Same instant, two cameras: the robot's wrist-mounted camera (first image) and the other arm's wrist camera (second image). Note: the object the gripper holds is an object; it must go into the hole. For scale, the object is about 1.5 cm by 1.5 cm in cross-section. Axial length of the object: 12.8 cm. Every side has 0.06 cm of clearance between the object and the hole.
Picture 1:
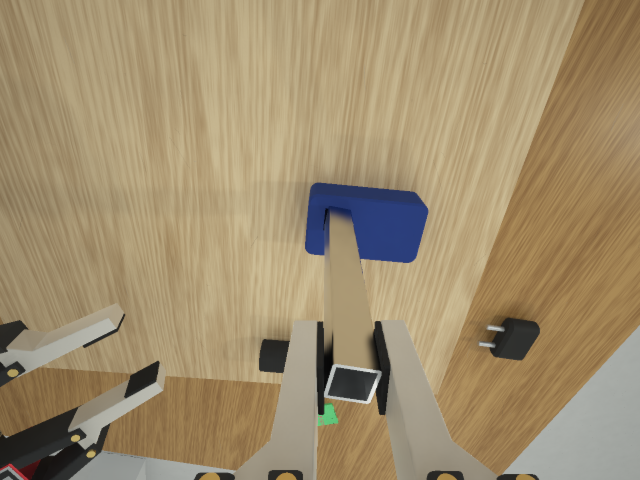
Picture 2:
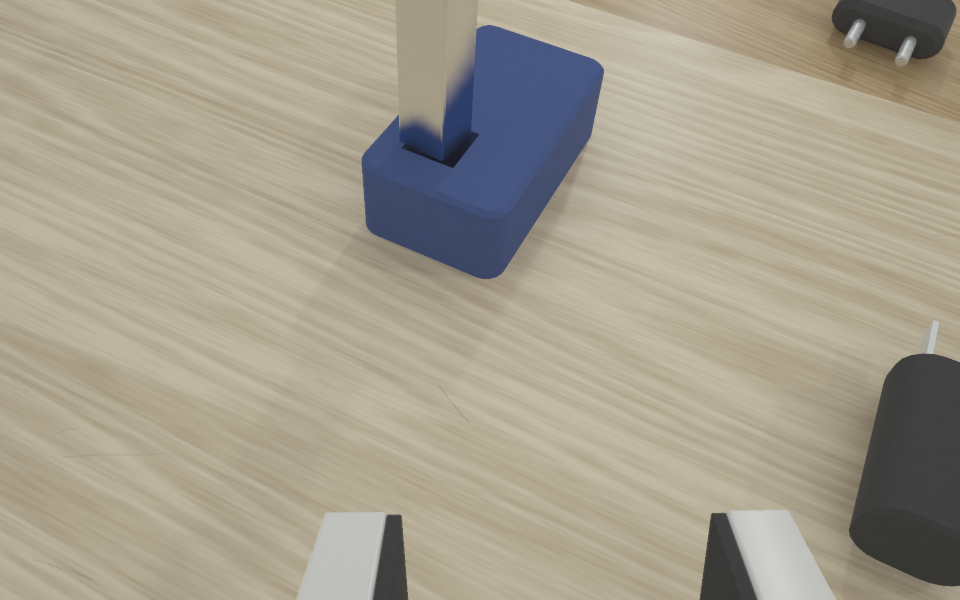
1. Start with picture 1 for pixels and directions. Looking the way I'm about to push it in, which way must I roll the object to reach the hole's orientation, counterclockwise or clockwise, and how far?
Counterclockwise, 6°.

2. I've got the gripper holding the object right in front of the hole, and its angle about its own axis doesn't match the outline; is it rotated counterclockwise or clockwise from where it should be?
It's rotated 6° clockwise from where it should be.

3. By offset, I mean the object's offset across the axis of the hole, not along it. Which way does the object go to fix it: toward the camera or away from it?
Away from the camera, 1.9 mm.

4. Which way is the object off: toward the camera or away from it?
Toward the camera, 1.9 mm.

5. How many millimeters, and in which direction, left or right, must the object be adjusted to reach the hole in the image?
0.9 mm, left

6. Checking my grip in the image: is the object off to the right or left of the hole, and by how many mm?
Right, 0.9 mm

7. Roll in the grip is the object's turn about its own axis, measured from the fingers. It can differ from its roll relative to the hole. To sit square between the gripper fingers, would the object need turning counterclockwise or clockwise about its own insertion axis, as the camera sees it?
Counterclockwise
